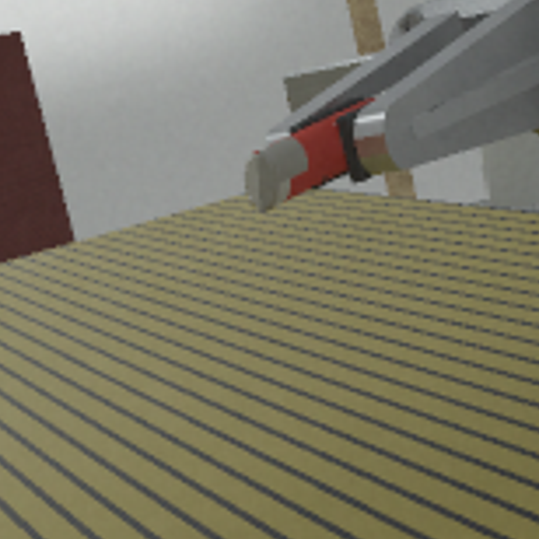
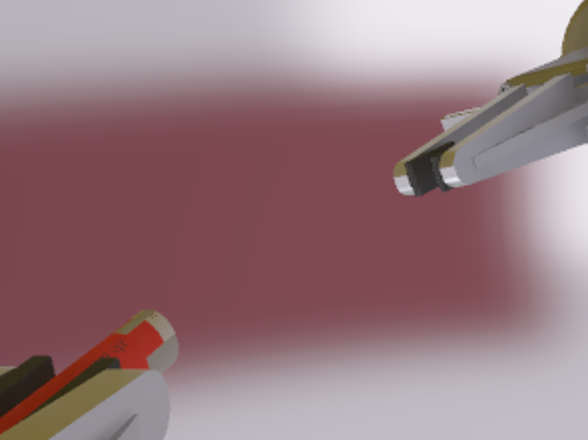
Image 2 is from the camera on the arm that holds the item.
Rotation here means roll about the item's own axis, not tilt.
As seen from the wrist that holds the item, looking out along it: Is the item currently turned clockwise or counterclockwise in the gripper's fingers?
Counterclockwise
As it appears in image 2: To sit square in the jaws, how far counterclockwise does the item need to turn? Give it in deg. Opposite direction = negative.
-12.6
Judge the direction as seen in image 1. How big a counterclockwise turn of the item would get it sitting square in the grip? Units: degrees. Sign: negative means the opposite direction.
12.6
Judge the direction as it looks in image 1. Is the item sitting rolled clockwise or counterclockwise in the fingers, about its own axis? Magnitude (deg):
12.6 deg clockwise
